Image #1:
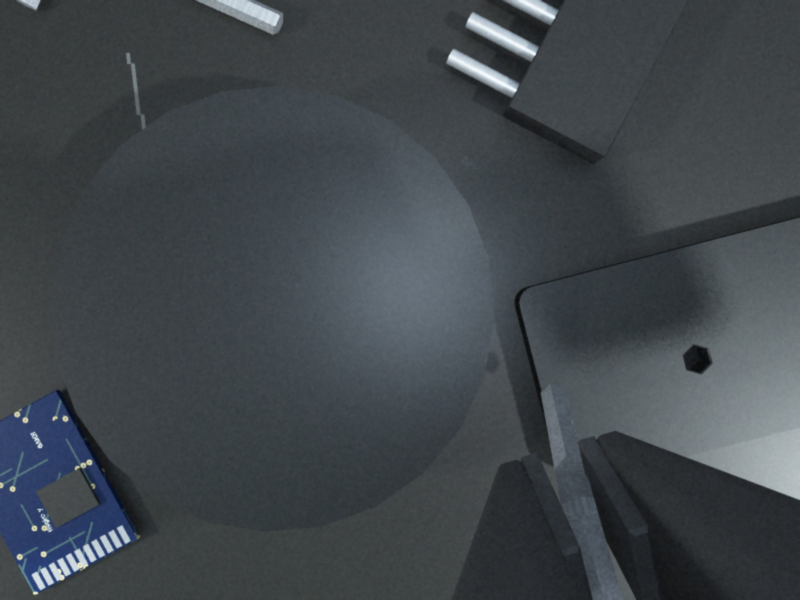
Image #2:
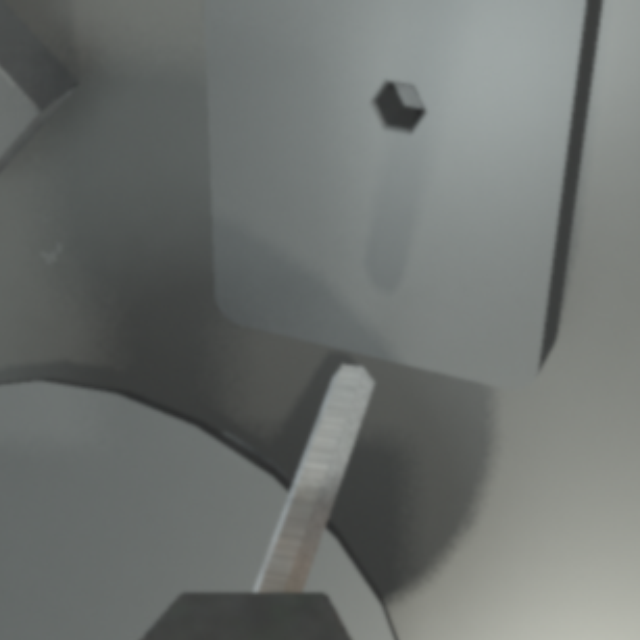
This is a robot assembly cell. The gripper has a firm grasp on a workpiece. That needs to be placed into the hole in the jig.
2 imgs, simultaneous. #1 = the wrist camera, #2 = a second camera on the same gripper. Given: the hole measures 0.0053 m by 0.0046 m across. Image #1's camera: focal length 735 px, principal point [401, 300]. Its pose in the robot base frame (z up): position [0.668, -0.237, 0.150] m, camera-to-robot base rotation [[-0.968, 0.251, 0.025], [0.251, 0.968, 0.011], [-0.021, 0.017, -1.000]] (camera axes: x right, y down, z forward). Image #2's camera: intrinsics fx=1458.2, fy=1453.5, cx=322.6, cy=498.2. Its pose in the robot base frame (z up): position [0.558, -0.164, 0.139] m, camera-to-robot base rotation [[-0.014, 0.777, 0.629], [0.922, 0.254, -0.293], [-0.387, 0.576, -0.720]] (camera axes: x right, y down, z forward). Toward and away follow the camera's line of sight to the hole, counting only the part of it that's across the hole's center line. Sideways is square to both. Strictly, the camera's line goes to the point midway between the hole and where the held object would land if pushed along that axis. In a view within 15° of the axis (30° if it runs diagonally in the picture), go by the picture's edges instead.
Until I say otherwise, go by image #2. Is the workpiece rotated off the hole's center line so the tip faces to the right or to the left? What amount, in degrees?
11 degrees left
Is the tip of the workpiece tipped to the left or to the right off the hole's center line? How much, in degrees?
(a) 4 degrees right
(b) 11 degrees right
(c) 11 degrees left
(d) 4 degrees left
c
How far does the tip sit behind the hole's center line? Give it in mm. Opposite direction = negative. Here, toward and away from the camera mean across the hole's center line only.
26
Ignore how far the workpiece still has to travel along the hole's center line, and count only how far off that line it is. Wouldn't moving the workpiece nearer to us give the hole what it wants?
Yes
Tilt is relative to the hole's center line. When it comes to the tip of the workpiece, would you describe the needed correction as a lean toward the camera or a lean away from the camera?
Away
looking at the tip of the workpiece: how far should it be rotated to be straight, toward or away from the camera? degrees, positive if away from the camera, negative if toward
+3°
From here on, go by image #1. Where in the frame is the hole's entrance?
[697, 359]
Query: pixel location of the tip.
[553, 395]
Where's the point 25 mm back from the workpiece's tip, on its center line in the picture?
[565, 447]
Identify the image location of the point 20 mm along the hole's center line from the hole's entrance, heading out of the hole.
[744, 371]
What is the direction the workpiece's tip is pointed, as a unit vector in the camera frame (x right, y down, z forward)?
[0.13, -0.19, 0.97]
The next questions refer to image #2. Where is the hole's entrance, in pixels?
[398, 107]
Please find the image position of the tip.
[354, 378]
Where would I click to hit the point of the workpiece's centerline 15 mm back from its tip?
[320, 473]
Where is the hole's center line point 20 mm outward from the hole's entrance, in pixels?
[320, 191]
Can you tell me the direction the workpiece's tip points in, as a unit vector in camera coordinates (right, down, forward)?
[0.25, -0.71, 0.65]
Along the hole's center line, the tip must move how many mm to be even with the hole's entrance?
6 mm
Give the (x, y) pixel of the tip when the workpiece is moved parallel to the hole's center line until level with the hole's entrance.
[375, 349]
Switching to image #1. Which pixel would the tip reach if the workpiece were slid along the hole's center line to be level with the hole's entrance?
[547, 390]
